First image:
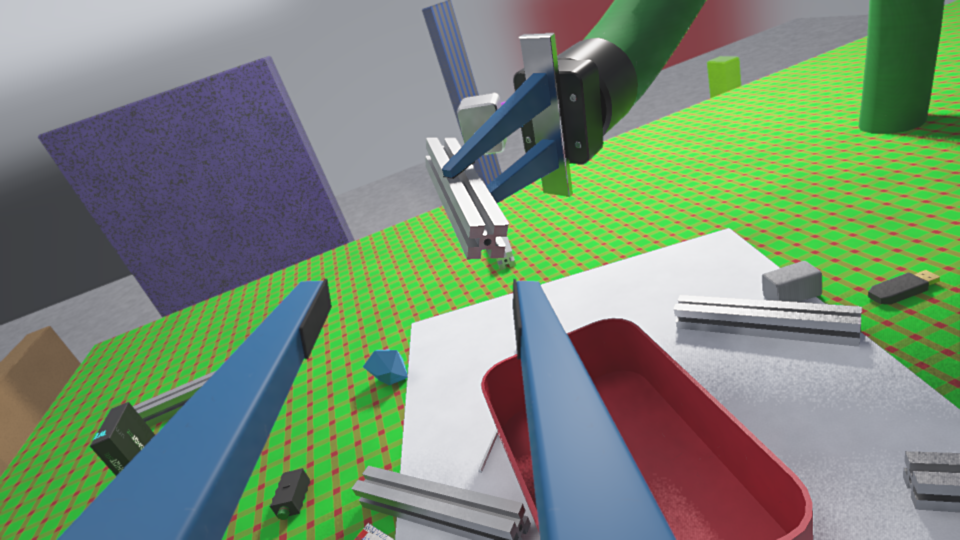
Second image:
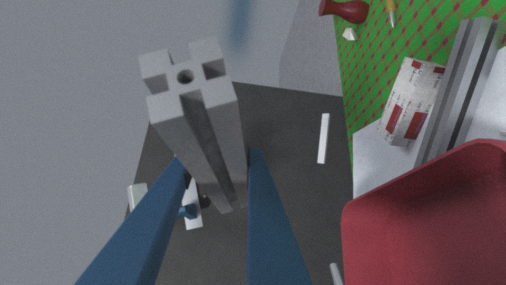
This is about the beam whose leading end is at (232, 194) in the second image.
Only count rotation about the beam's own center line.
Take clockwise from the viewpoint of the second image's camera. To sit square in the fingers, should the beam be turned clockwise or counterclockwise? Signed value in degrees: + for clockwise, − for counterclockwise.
17

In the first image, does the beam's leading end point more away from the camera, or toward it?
Toward

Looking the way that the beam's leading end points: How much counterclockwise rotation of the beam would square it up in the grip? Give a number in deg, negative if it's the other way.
-17
